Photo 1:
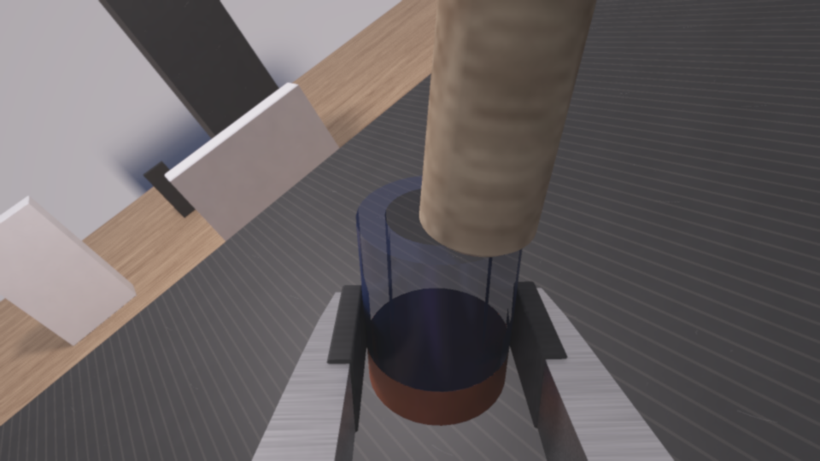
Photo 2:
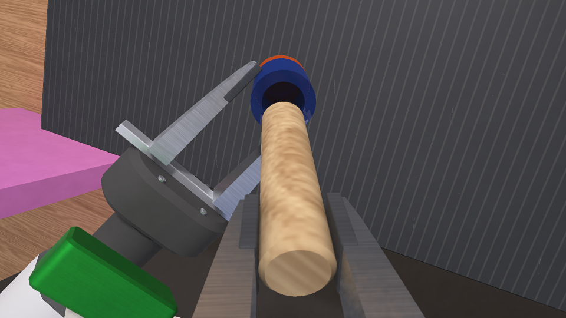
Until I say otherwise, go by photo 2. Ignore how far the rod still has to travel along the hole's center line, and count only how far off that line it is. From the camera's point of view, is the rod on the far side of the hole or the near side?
The far side
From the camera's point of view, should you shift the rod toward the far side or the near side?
The near side
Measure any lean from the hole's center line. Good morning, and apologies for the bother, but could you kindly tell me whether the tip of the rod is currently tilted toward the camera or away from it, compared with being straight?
Toward
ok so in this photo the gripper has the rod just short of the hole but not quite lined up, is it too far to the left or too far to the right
too far to the left
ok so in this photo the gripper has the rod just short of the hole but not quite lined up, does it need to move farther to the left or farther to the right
farther to the right
